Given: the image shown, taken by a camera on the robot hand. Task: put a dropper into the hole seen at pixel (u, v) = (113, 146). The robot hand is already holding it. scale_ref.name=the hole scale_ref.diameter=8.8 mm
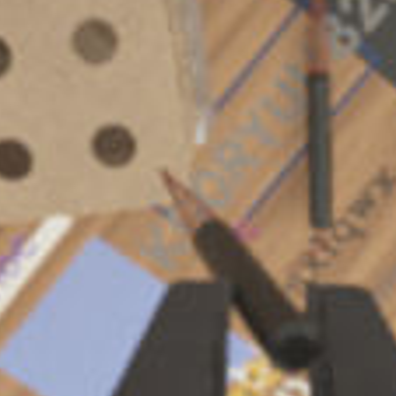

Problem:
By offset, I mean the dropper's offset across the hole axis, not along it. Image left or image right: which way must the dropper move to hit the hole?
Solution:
Image left
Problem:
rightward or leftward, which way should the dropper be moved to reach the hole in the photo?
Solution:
leftward
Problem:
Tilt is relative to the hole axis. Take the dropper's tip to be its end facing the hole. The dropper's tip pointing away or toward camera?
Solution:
away
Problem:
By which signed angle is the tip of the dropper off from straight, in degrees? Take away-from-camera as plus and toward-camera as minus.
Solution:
+9°
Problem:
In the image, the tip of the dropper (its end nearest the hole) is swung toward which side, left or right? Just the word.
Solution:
left
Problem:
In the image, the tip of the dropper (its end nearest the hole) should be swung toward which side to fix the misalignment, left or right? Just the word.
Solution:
right
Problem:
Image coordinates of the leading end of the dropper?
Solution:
(162, 170)
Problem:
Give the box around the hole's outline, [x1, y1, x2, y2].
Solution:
[90, 124, 136, 169]
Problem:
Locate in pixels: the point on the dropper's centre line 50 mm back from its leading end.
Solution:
(230, 262)
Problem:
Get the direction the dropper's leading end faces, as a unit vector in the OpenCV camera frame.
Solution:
[-0.21, -0.26, 0.94]
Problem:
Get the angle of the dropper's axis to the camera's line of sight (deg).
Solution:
17°
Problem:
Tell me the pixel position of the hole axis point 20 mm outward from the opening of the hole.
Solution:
(98, 180)
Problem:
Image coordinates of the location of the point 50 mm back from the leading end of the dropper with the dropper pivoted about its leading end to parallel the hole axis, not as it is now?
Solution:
(131, 288)
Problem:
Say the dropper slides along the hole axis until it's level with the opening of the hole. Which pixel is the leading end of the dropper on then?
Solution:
(168, 149)
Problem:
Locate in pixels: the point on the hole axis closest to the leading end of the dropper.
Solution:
(104, 167)
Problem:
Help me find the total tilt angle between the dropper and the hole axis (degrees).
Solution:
15°
